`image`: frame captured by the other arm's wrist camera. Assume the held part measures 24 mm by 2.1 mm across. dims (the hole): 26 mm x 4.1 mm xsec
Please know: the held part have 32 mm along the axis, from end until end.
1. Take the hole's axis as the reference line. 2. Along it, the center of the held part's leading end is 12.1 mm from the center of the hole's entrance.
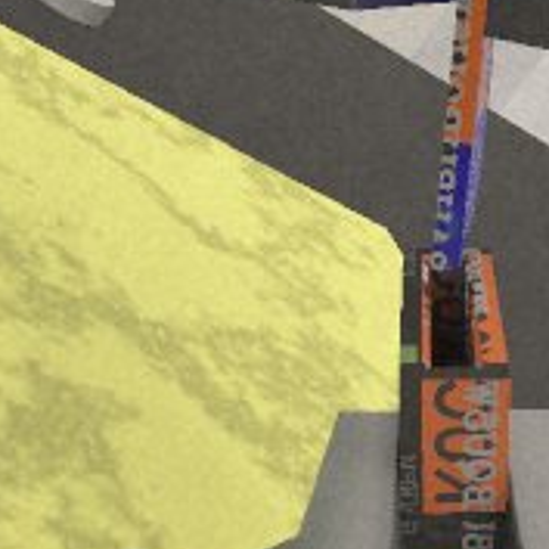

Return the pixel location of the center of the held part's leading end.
[457, 224]

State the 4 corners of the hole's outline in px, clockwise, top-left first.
[428, 257], [465, 256], [476, 364], [430, 365]

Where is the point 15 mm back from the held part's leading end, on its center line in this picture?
[475, 52]

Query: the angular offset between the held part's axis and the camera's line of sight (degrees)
72°

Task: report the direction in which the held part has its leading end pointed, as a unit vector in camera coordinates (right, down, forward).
[-0.09, 0.95, 0.30]

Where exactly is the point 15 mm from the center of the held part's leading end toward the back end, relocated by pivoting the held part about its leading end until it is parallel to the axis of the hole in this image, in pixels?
[458, 52]

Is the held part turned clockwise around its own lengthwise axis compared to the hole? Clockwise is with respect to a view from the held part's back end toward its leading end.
Yes

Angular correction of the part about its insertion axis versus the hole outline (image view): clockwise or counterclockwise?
counterclockwise

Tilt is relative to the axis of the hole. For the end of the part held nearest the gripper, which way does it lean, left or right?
right

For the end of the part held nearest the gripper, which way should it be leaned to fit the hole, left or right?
left

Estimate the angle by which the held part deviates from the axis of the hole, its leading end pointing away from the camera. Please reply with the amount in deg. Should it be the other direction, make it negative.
-1

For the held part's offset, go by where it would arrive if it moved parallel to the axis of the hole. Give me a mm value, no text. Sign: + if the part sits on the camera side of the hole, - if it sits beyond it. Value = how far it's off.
10.1

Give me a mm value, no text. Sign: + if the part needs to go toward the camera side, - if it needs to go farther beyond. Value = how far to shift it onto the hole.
-10.1
